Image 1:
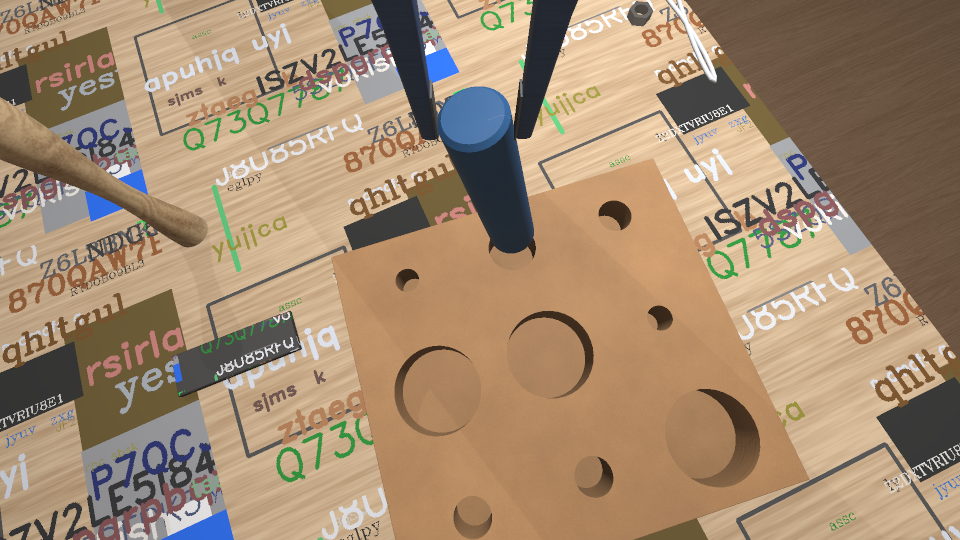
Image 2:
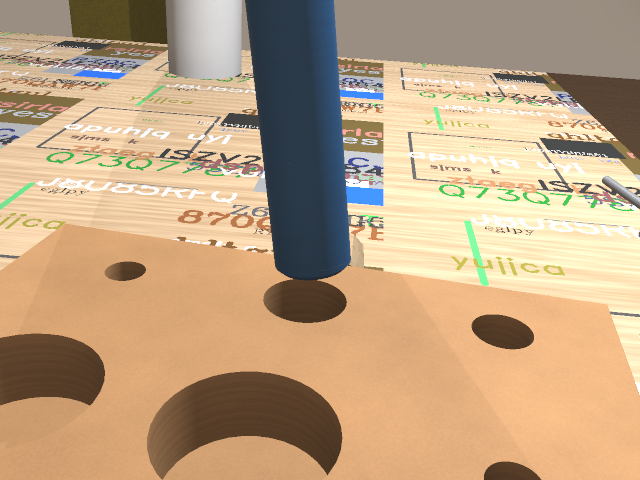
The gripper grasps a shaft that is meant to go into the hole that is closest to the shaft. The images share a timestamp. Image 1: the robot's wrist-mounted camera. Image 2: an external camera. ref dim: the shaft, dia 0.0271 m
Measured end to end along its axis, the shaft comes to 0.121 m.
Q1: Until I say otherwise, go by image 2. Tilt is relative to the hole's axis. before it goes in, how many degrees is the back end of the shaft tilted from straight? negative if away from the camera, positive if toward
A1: -4°

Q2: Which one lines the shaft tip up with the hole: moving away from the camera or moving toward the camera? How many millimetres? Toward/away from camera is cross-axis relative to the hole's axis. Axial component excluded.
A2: 4.9 mm toward

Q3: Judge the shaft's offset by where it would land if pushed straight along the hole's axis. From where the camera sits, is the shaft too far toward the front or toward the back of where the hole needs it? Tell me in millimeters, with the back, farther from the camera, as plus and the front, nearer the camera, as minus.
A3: +4.9 mm

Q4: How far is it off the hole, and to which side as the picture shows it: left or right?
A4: 2.3 mm to the right

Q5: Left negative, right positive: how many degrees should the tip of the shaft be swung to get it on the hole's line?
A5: -8°

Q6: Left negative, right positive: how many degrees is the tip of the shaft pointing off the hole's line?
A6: 8°
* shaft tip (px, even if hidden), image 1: [512, 233]
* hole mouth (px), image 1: [512, 247]
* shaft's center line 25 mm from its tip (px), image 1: [506, 217]
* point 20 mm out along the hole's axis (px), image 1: [513, 236]
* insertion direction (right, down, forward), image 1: [0.05, 0.28, 0.96]
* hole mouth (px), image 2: [305, 299]
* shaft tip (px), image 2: [313, 266]
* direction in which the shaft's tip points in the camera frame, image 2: [0.08, 0.93, 0.37]
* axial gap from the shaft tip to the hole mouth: 11.0 mm
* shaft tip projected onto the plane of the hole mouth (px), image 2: [311, 292]
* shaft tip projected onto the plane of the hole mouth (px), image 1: [511, 239]
